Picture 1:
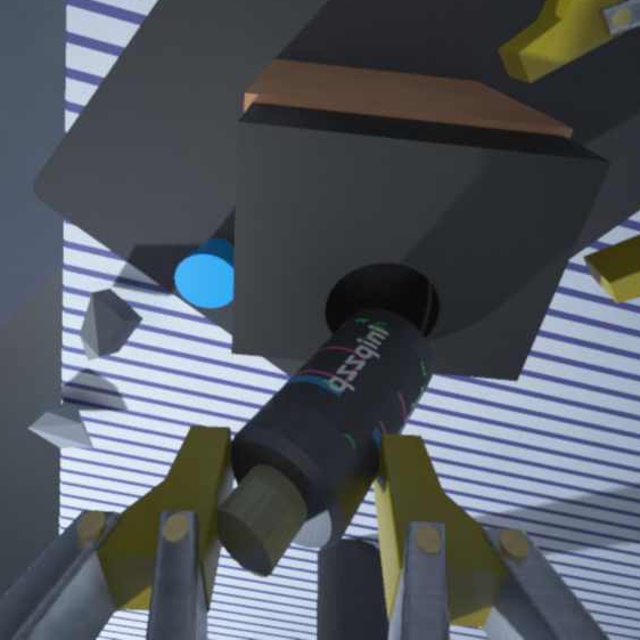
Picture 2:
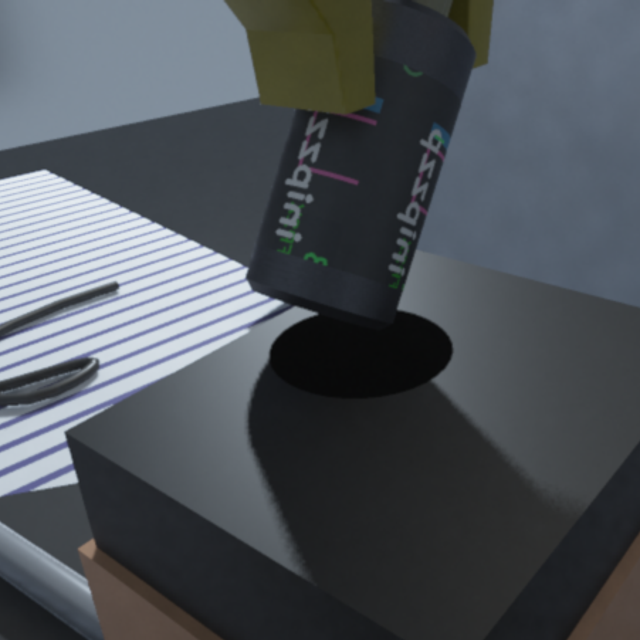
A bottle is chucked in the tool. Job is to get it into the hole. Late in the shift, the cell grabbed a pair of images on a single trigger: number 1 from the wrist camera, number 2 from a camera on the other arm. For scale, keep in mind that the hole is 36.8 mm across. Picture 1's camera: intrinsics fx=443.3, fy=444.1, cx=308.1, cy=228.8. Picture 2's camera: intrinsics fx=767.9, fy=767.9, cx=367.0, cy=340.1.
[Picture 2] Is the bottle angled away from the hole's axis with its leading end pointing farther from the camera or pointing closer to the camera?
closer

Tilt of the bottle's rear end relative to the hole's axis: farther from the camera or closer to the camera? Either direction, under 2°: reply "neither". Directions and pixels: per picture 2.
farther

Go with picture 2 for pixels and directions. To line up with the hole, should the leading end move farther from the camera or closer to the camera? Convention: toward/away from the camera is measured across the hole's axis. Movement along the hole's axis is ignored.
closer

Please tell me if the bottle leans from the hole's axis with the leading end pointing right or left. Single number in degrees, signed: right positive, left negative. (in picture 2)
-21

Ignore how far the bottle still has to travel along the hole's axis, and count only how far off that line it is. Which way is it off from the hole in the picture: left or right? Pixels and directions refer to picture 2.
Left

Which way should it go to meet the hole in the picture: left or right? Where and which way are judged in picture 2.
Right
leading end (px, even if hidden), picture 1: (388, 349)
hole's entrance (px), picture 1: (381, 311)
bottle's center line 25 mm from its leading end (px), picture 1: (350, 398)
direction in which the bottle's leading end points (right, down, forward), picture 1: [0.55, -0.33, 0.77]
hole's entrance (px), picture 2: (360, 348)
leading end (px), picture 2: (316, 310)
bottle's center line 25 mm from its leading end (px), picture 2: (353, 188)
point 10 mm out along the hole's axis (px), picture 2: (358, 303)
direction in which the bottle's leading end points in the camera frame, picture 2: [-0.30, 0.95, 0.06]
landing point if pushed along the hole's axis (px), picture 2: (318, 341)
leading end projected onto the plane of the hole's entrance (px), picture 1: (385, 334)
